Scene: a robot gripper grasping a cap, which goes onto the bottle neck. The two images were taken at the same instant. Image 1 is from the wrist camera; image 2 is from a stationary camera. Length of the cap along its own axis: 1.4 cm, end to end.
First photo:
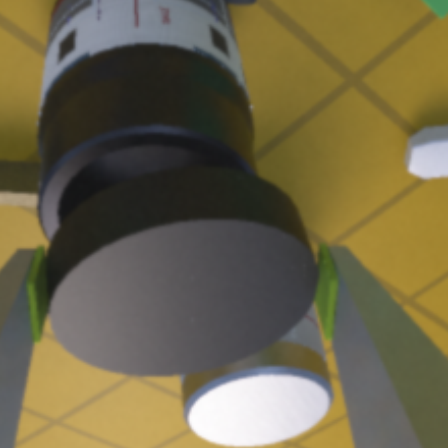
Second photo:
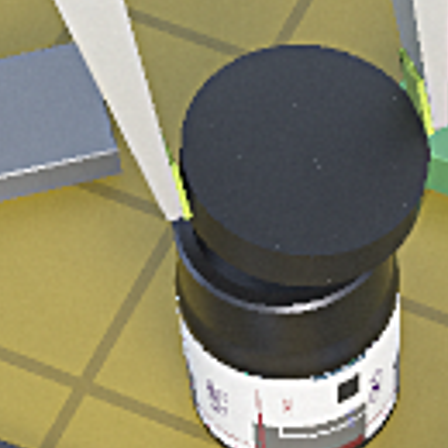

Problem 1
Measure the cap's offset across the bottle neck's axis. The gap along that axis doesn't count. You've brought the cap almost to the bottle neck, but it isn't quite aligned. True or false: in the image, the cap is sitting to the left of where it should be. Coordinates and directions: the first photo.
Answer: False

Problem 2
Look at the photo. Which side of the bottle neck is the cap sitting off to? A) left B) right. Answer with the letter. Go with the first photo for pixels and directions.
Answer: B

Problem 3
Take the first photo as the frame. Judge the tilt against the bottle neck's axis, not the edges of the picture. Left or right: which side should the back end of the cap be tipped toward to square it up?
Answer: Left

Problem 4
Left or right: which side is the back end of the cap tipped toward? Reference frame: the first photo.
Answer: Right

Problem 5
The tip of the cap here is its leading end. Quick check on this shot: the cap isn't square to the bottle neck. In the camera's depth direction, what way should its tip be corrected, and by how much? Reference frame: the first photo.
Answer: Away from the camera, 4°

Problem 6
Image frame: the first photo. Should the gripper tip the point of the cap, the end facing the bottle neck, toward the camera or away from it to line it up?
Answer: Away from it

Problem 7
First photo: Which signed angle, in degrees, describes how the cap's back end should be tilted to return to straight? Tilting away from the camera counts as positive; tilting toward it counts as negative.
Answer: -4°
